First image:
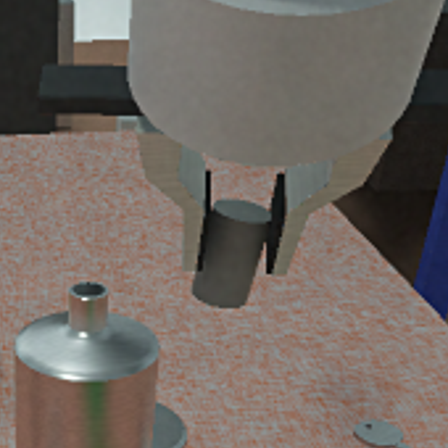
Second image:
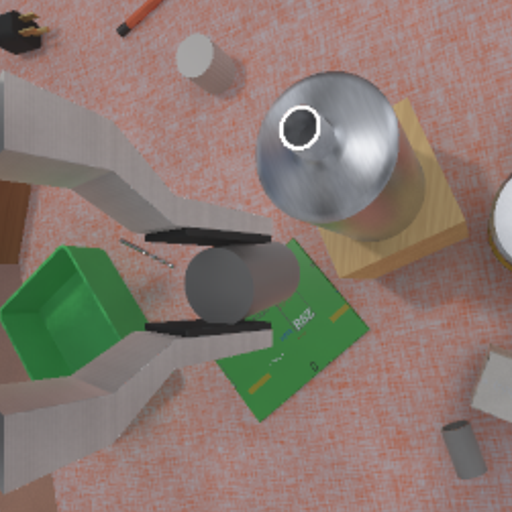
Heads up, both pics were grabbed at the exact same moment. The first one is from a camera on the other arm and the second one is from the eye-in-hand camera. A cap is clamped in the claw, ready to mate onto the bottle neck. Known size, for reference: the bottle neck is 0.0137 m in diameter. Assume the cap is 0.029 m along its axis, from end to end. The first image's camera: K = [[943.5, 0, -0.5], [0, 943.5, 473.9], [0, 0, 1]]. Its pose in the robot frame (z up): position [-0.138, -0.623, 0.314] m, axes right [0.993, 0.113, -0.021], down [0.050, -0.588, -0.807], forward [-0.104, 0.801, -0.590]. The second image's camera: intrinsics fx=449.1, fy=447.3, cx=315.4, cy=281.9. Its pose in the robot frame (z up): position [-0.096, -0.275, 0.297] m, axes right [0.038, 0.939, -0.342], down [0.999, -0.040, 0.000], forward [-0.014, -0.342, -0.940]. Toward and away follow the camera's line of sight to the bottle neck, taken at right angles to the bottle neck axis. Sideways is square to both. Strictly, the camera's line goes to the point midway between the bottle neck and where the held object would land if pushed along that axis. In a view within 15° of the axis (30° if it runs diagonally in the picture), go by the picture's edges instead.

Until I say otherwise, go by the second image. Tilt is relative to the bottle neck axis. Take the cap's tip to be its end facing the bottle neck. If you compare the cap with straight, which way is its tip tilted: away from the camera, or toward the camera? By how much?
Away from the camera, 4 degrees
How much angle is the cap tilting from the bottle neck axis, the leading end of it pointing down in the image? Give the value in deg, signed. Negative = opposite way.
-7
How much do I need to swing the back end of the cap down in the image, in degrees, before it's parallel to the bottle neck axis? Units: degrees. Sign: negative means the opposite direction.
-7
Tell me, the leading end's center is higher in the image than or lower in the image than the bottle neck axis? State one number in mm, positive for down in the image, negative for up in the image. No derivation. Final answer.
42
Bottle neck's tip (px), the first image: (88, 289)
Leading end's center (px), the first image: (218, 295)
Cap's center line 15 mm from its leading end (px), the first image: (230, 253)
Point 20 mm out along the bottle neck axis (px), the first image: (90, 233)
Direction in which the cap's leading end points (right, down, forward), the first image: [-0.12, 0.79, 0.60]
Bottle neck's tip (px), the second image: (299, 127)
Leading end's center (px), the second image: (271, 272)
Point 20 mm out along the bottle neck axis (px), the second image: (270, 102)
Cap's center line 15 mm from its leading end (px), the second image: (246, 279)
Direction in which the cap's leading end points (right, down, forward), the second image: [0.33, -0.14, 0.93]
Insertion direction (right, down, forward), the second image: [0.34, 0.00, 0.94]
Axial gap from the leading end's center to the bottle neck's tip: 4 mm
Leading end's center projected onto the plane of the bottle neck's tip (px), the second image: (276, 272)
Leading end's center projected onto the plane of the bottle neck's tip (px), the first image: (217, 305)
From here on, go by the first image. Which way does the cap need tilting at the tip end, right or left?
Right
